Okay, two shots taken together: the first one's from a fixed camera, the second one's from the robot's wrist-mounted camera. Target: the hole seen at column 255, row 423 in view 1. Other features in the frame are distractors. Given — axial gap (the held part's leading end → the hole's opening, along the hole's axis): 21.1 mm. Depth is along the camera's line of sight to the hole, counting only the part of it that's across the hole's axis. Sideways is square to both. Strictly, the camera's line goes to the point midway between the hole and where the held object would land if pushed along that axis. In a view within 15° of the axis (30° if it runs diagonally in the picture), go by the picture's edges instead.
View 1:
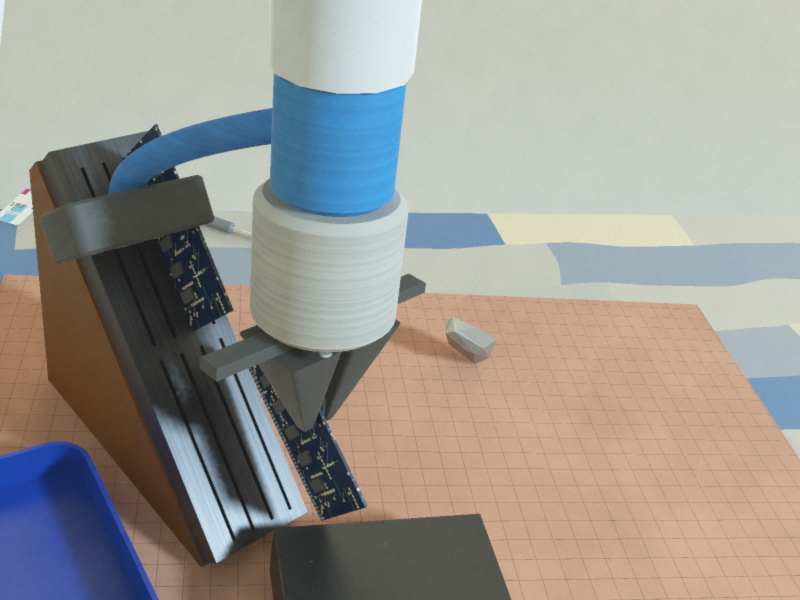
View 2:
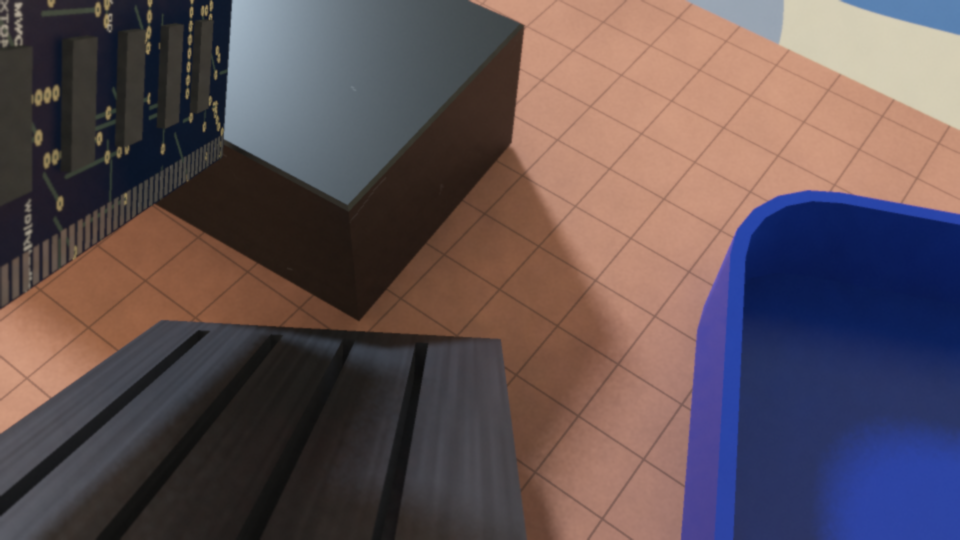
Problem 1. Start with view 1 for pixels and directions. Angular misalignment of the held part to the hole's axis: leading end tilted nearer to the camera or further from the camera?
Further

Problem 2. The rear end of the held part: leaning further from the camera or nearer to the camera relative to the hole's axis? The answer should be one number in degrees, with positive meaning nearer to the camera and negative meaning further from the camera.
6

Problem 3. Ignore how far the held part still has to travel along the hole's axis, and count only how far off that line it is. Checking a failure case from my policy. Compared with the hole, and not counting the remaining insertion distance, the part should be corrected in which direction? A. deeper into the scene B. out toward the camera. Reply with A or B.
B

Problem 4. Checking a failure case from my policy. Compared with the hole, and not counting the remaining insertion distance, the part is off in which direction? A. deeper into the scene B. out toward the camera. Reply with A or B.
A

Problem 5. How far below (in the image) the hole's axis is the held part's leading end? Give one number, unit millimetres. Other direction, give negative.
8

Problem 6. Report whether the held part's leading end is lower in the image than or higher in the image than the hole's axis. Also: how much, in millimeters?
Lower, 8 mm

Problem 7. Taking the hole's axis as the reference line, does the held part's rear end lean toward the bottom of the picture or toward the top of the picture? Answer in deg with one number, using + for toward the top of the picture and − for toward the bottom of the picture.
6

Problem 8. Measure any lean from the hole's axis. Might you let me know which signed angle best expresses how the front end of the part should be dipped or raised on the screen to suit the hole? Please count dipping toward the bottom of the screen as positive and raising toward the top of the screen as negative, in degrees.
-6°
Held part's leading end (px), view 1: (280, 432)
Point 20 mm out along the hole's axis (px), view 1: (273, 418)
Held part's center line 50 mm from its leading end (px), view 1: (319, 411)
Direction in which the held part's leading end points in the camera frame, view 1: [-0.45, 0.33, 0.83]
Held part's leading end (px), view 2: (106, 232)
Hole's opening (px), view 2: (82, 435)
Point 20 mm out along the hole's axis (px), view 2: (79, 253)
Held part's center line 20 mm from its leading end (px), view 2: (111, 52)
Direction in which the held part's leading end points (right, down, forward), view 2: [-0.14, 0.95, 0.29]
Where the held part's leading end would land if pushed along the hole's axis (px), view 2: (107, 412)
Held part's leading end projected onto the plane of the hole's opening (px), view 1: (261, 437)
